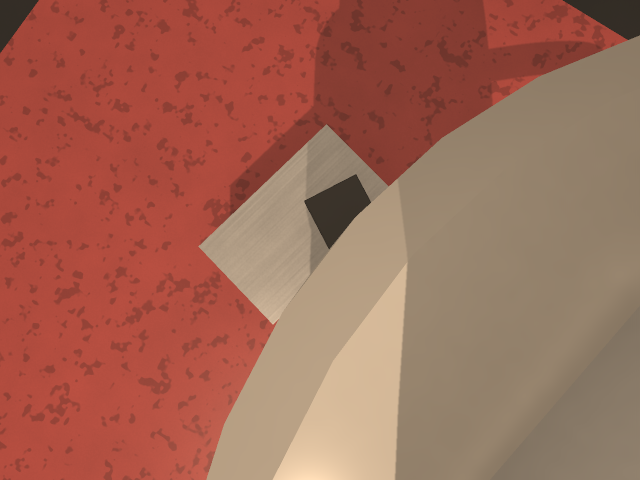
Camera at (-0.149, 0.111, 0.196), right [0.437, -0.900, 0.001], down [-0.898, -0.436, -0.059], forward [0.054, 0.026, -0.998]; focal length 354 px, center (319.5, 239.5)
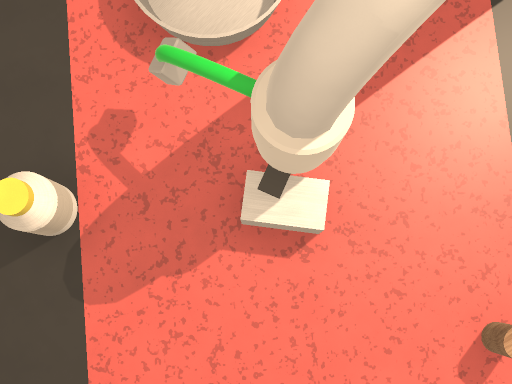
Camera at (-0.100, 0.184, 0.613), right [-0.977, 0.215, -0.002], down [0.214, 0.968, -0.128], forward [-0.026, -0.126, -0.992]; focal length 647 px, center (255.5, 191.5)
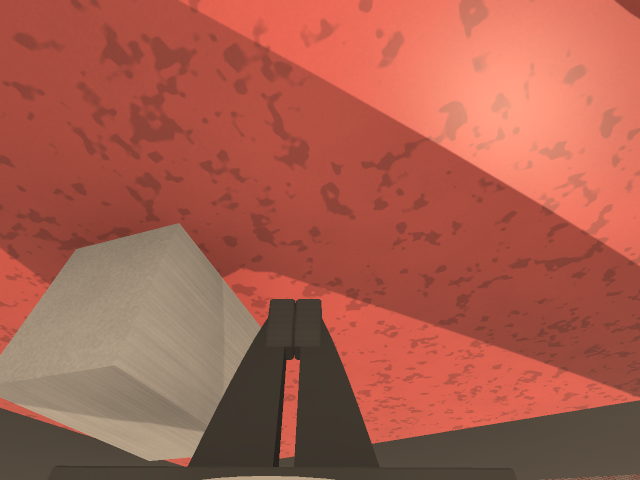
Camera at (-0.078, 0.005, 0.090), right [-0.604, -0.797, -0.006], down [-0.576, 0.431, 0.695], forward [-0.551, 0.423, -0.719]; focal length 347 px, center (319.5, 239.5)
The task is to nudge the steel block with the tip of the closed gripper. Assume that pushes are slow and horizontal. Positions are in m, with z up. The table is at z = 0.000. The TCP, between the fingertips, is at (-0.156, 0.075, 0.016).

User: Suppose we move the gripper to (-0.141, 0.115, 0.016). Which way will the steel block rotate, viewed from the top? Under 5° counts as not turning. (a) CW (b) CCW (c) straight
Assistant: c
